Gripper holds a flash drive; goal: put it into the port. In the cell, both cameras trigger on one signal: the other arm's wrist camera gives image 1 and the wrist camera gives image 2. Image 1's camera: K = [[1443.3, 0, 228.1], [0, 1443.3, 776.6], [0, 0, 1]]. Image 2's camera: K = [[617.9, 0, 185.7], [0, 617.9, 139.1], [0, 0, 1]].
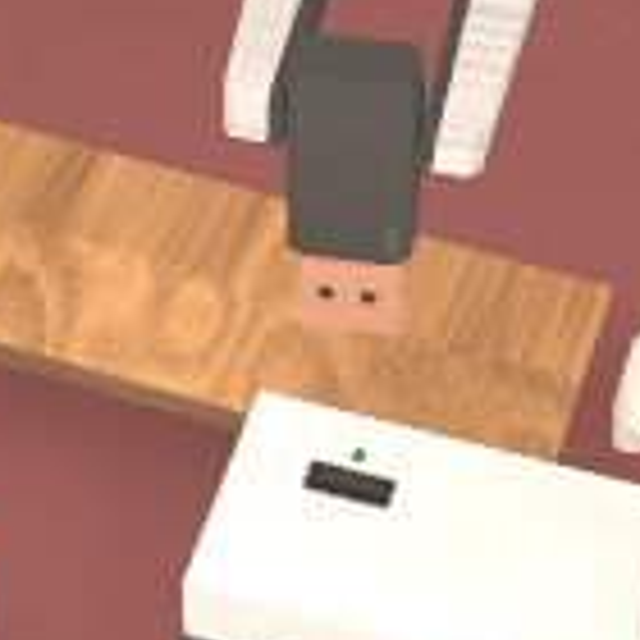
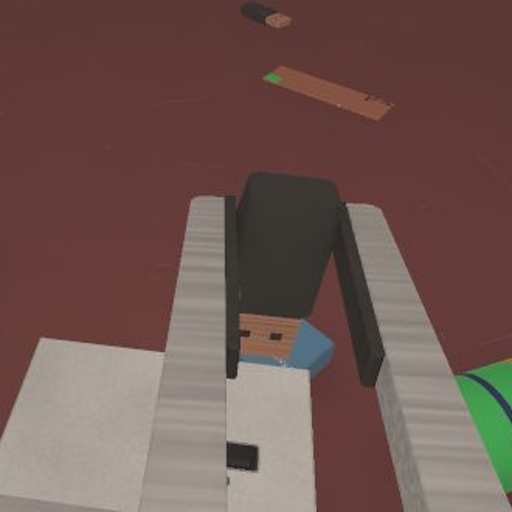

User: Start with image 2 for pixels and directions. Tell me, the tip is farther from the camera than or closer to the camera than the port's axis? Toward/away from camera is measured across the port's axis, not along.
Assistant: farther
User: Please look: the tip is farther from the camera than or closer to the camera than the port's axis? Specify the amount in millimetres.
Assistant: 1.4 mm farther
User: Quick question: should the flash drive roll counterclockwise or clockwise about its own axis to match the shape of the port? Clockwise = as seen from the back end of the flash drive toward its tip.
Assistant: clockwise
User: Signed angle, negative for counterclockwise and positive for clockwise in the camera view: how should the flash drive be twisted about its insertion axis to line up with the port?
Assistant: 4°
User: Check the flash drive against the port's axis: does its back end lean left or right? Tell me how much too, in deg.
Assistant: 4° right
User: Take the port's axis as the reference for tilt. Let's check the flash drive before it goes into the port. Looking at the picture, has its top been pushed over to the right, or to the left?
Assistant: Right
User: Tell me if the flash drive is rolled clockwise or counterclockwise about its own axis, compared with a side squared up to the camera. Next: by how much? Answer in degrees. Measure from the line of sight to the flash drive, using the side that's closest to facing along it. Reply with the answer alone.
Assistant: 14° counterclockwise
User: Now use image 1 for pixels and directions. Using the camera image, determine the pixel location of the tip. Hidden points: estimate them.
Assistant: x=350, y=317
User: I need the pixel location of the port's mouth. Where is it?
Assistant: x=349, y=484
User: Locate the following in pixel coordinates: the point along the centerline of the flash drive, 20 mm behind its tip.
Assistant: x=353, y=181
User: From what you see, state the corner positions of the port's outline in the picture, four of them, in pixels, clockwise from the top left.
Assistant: x=311, y=459, x=396, y=481, x=387, y=509, x=302, y=487
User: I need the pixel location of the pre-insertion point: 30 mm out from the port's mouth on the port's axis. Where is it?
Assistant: x=370, y=331
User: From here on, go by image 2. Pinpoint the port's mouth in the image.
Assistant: x=226, y=454
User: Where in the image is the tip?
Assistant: x=253, y=345
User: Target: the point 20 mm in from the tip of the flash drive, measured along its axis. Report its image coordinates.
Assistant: x=274, y=263
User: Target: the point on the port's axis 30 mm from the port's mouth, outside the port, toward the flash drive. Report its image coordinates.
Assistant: x=237, y=360
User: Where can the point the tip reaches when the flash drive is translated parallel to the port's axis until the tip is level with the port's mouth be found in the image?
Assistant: x=239, y=450
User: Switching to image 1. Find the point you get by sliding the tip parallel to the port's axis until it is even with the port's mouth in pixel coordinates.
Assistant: x=329, y=486
